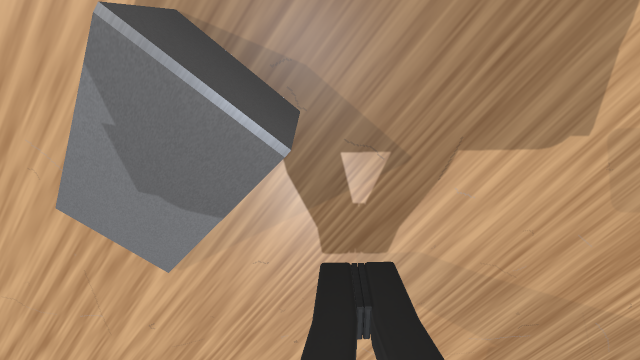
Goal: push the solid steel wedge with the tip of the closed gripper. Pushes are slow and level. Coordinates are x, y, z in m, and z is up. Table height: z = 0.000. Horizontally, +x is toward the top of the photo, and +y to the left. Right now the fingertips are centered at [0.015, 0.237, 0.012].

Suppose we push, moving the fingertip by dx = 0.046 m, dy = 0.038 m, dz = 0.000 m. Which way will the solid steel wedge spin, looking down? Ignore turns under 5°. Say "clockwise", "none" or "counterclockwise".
counterclockwise

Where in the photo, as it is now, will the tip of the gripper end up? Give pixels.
[216, 133]
